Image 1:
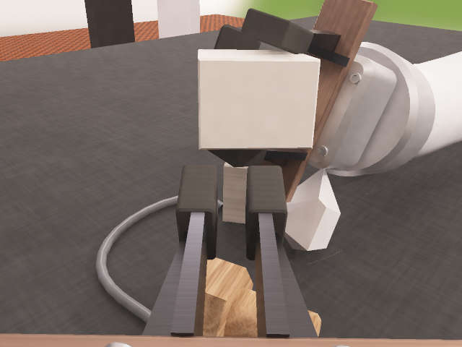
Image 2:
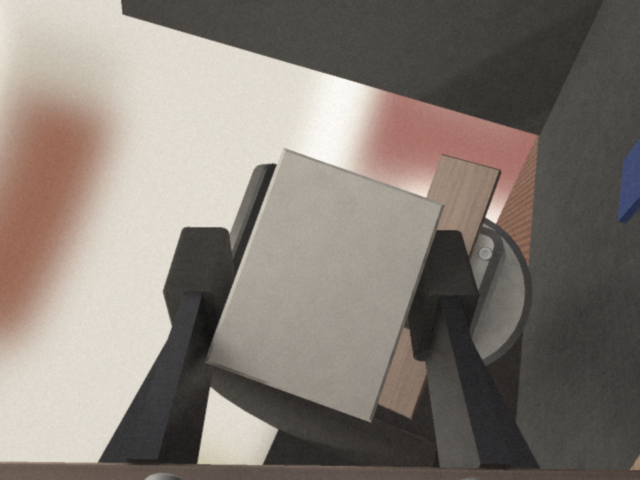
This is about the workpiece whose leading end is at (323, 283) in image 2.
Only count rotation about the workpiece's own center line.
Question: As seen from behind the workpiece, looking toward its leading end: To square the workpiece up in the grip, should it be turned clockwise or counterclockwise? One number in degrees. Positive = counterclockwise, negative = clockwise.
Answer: 19
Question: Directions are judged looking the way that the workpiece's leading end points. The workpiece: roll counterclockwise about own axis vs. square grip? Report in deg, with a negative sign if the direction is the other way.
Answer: -19
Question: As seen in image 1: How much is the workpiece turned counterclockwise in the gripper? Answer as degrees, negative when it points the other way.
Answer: 19
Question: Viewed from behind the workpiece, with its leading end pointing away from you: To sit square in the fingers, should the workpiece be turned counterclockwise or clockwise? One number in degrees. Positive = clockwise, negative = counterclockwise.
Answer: -19
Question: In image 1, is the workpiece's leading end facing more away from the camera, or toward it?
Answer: toward
